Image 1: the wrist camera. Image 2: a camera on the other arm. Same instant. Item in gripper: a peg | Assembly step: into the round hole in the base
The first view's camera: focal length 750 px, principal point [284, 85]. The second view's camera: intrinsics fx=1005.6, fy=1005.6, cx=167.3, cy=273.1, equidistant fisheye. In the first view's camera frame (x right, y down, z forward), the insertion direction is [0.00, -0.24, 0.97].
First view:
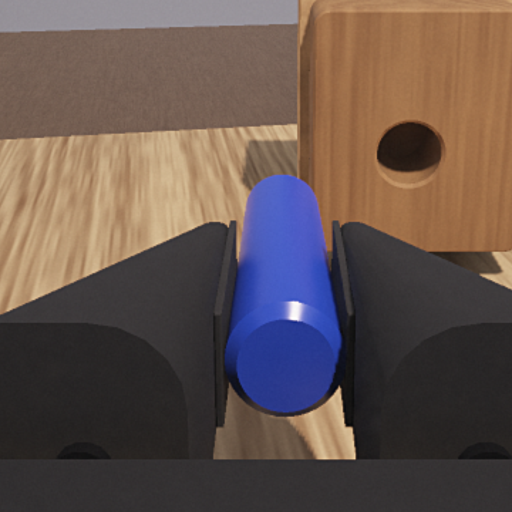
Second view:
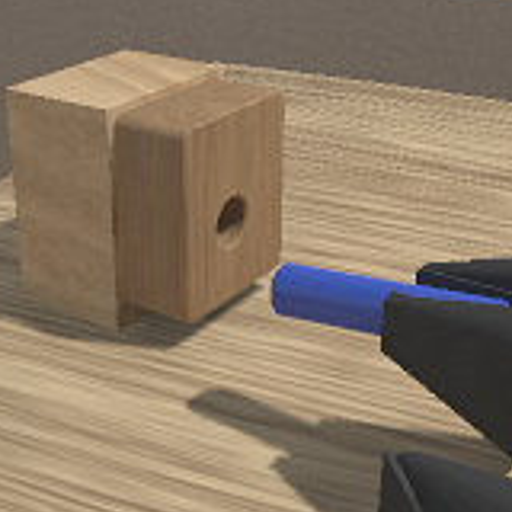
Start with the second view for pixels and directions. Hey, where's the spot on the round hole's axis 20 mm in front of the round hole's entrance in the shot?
[283, 236]
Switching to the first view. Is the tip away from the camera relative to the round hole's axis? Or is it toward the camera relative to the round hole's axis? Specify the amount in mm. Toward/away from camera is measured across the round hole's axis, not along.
toward, 10 mm
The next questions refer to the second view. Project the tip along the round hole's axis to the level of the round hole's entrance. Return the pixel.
[169, 253]
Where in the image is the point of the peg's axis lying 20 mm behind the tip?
[342, 300]
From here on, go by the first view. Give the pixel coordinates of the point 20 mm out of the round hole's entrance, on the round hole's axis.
[423, 181]
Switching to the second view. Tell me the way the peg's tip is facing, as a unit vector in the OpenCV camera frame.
[-0.79, -0.15, 0.60]
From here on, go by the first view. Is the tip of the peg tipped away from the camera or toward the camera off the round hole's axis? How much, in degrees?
away, 6.2°
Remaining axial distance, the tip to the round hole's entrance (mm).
41 mm
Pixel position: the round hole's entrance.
[409, 154]
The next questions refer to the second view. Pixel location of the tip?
[281, 288]
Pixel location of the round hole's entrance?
[232, 222]
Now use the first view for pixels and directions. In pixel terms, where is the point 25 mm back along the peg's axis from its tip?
[282, 247]
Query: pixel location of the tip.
[281, 208]
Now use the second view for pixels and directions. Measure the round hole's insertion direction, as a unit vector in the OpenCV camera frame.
[-0.79, -0.26, 0.56]
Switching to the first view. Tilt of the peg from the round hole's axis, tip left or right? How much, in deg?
left, 2.2°
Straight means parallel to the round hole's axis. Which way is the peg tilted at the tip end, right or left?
Left
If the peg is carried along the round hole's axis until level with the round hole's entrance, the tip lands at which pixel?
[282, 148]
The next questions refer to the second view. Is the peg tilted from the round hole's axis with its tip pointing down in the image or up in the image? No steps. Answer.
down
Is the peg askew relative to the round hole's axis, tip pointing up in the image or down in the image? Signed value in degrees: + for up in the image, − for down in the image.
-6.0
